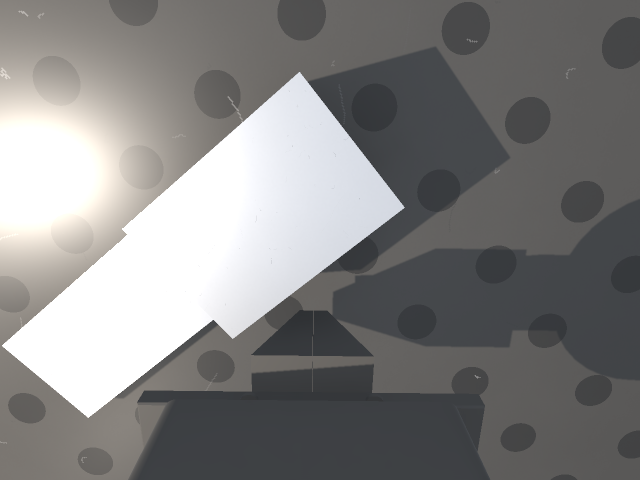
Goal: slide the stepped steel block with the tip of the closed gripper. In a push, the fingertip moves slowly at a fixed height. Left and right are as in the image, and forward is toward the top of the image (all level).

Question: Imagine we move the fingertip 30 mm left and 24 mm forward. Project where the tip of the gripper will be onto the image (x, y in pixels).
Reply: (239, 270)

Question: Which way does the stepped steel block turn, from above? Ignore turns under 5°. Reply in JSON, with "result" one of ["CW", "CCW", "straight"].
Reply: {"result": "CW"}

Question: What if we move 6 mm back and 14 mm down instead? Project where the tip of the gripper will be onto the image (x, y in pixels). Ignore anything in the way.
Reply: (313, 318)
